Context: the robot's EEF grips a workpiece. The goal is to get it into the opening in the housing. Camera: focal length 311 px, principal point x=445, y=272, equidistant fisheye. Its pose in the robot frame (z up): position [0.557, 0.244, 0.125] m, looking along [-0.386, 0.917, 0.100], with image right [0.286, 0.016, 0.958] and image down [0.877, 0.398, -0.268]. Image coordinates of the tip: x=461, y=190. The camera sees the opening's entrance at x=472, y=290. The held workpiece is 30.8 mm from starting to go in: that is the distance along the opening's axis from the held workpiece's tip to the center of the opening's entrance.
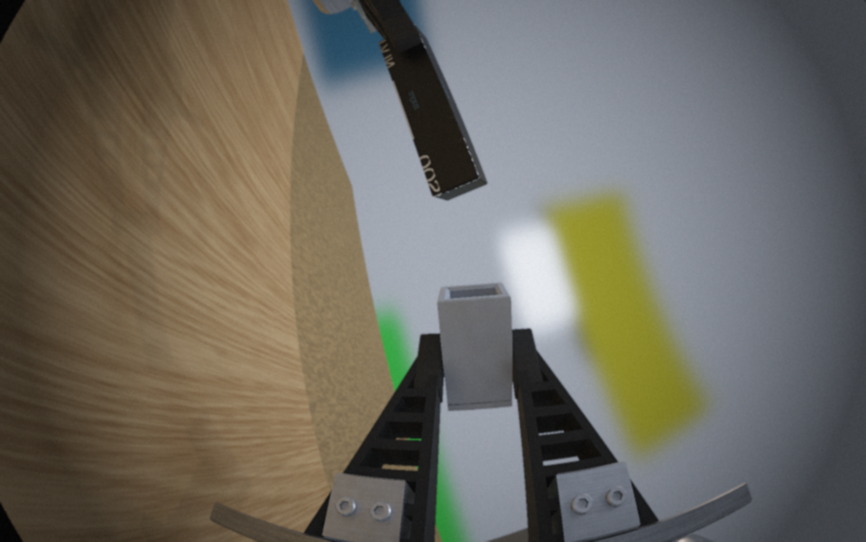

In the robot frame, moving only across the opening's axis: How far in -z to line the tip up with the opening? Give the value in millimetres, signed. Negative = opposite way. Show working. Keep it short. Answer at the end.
Move right ≈ 1.0 mm, along [0.25, -0.09, 0.96]
Move away from the camera ≈ 2.7 mm, along [-0.53, 0.82, 0.21]
z: 1.0 × 0.96 + 2.7 × 0.21 = 1.5 mm
Answer: -1.5
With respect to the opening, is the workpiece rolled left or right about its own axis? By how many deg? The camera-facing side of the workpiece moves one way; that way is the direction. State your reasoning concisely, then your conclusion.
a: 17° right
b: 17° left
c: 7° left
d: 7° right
Across its tip, its midline runs from x=441, y=199 to x=482, y=181
Matched to the opening, that would run from x=439, y=198 to x=483, y=183
So it's rolled about 17° left
Answer: b
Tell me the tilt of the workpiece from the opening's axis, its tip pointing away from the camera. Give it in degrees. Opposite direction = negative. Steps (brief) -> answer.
If it were straight, the workpiece would be seen about 94° from end-on
It's seen about 104° from end-on
Its rear end leans 104 - 94 = 10° away from the camera, so its tip points towards the camera
Answer: -10
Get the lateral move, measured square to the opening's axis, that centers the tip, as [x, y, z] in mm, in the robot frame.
[-1.2, 2.1, 1.6]
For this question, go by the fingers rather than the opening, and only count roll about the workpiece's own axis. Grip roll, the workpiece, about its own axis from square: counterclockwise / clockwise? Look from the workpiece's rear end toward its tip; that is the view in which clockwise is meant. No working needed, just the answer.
Clockwise
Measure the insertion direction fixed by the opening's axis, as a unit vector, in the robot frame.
[0.81, 0.56, -0.16]
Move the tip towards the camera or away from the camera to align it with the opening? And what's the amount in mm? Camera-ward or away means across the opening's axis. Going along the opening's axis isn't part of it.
Away, 2.7 mm
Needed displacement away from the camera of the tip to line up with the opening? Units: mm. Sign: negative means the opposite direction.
+2.7
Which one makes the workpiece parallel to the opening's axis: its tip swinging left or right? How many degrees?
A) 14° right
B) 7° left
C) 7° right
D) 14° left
D
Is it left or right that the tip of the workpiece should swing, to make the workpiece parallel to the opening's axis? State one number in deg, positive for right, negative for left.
-14
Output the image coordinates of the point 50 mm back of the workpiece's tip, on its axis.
x=412, y=63
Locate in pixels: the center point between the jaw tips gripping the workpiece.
x=413, y=58
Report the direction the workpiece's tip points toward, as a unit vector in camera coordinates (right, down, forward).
[0.32, 0.95, -0.01]
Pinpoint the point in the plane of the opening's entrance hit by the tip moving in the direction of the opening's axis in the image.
x=469, y=293
